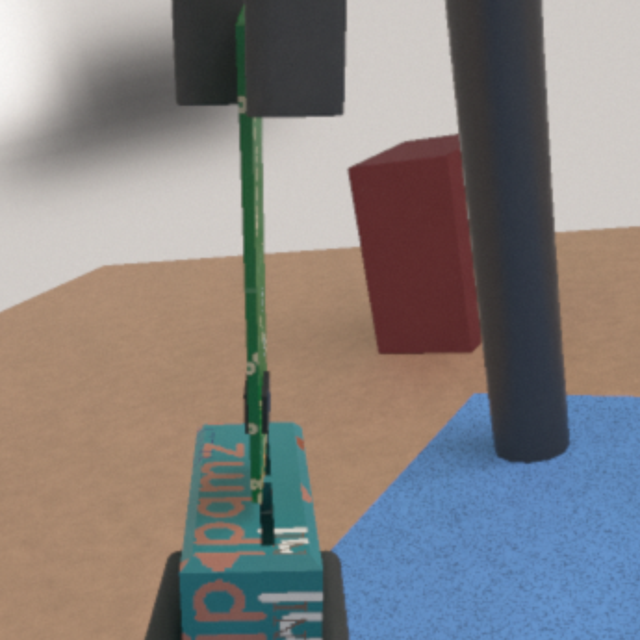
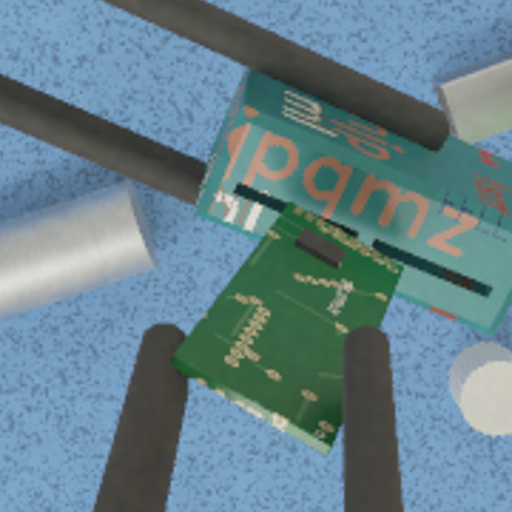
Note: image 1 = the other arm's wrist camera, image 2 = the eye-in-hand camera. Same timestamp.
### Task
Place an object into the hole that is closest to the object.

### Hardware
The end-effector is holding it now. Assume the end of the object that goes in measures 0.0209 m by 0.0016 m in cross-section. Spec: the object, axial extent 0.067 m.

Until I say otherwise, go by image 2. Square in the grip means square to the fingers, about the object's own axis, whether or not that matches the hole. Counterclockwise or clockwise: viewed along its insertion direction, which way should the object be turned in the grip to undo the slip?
It should be turned counterclockwise in the grip.

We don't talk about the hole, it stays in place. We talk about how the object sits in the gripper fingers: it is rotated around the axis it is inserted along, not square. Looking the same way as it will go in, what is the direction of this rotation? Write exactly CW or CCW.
CW

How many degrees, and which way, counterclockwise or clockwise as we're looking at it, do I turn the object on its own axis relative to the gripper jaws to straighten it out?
27 degrees counterclockwise

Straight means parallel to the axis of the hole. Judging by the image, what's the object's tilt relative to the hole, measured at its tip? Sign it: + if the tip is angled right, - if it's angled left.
10°

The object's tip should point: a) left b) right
a

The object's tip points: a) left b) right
b

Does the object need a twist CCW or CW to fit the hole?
It needs a 4° twist CCW.

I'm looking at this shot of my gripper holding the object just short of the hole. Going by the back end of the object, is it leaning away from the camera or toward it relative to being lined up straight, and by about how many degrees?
Toward the camera, 5°

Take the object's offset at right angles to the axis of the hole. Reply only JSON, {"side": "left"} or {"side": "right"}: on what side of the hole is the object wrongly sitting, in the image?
{"side": "right"}

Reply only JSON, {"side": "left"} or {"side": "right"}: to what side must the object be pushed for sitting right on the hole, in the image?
{"side": "left"}

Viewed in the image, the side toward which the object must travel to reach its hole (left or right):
Left

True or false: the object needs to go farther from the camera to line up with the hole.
False
